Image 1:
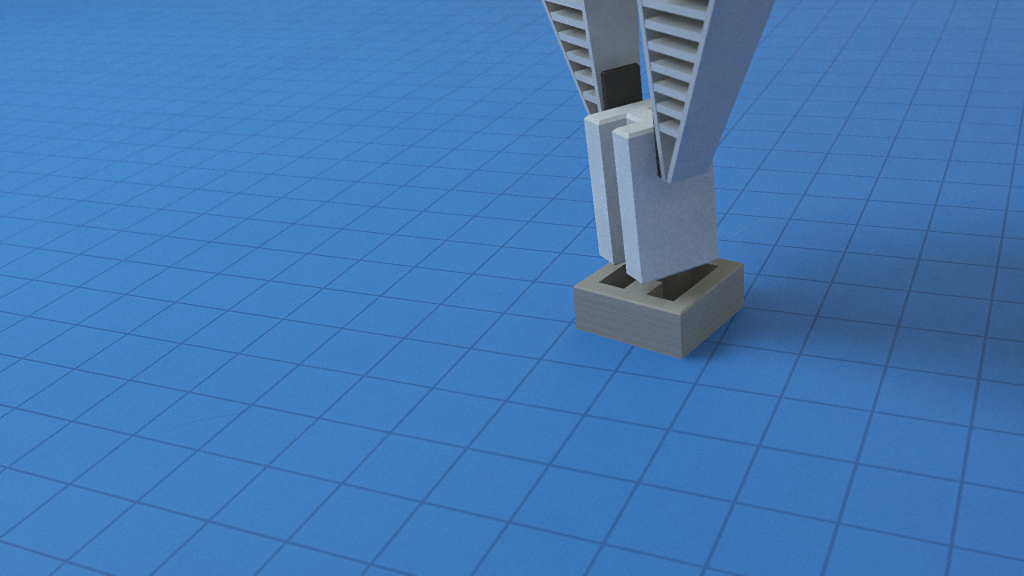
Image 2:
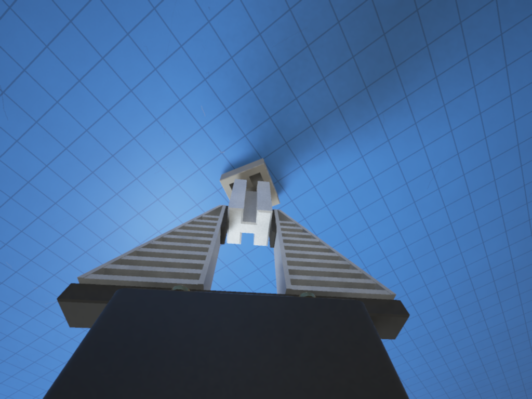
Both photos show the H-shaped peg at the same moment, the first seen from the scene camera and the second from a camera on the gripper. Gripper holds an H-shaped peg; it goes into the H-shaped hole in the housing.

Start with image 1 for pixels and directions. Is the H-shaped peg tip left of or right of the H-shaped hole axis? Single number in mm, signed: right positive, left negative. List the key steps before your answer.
Tip at [658, 259], H-shaped hole at [658, 274]
Gap along the axis ≈ 3.9 mm
Pushed straight in, it lands at [658, 274]
Its miss has a component of 0.1 px left
Scale that way ≈ 4.24 px/mm
Offset = 0.1 / 4.24 = 0.0 mm
=> 0.0

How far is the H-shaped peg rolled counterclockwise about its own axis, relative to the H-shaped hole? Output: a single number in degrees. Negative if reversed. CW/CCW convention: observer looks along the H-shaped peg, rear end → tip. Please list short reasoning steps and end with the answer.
Across its tip, its midline runs from [623, 270] to [692, 248]
Matched to the H-shaped hole, that would run from [636, 275] to [678, 244]
So it's rolled about 27° clockwise
=> -27

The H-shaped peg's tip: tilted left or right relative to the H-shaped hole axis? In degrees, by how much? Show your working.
Tip at [658, 259]
30 mm back along its center line: [647, 138]
If it were straight, that would be at [653, 138]
The difference has a component of 6.0 px left
At about 4.5 px/mm, that's 6.0 / 4.5 = 1.3 mm
Its rear end leans asin(1.3 / 30) = 2° that way, so its tip points right
=> right, 2°

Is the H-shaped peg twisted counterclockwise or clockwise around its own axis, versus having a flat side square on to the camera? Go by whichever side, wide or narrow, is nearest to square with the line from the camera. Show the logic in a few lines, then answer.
Across its tip, its midline runs from [623, 270] to [692, 248]
Square to the camera, that would run from [618, 263] to [698, 255]
So it's rolled about 29° counterclockwise
=> counterclockwise
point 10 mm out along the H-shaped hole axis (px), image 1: [657, 235]
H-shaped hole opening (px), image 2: [250, 192]
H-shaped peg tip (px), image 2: [250, 195]
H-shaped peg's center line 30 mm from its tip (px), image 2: [249, 221]
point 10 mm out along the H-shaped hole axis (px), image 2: [250, 199]
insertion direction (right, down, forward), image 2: [-0.06, -0.43, 0.90]
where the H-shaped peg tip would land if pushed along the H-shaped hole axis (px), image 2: [250, 192]
